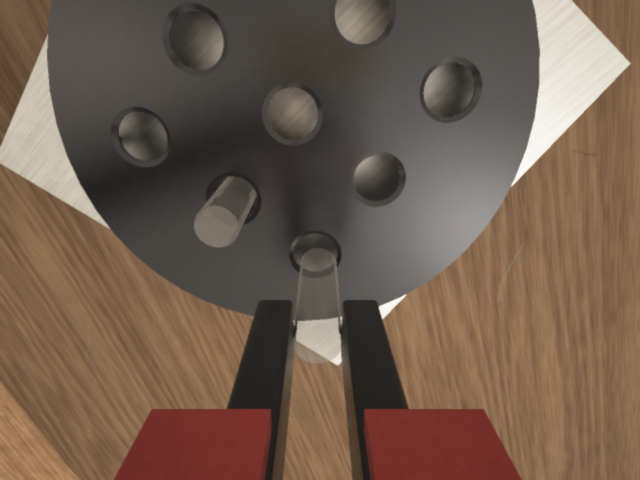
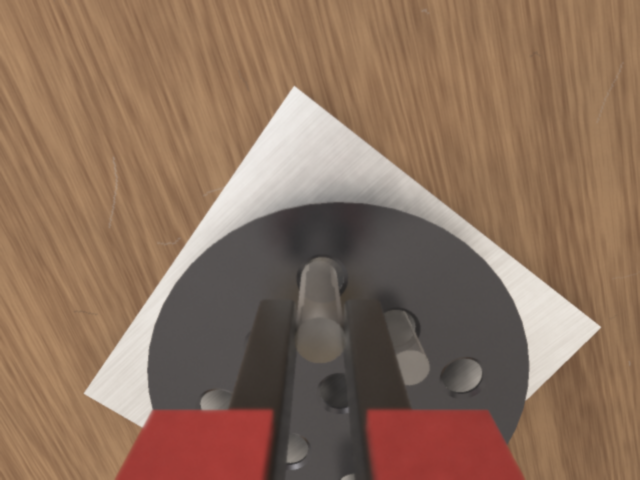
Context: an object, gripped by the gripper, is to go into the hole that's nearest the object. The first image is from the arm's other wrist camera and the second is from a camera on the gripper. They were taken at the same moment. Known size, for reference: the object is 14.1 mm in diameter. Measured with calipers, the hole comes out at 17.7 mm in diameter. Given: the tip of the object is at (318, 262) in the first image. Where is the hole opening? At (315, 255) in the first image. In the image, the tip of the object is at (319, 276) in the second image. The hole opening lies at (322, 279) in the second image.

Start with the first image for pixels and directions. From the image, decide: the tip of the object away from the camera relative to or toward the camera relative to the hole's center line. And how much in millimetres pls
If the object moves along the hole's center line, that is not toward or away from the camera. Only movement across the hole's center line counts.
away, 2 mm
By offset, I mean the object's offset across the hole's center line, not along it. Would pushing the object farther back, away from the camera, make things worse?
Yes
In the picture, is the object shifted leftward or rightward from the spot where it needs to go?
It's shifted rightward.
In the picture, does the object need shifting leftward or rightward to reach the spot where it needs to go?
It needs shifting leftward.
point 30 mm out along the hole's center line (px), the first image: (314, 294)
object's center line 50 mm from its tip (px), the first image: (317, 343)
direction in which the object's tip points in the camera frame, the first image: [0.01, -0.40, 0.92]
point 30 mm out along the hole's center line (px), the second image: (322, 311)
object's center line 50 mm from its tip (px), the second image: (320, 340)
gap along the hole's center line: 3 mm
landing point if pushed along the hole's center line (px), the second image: (319, 274)
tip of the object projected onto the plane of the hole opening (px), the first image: (318, 259)
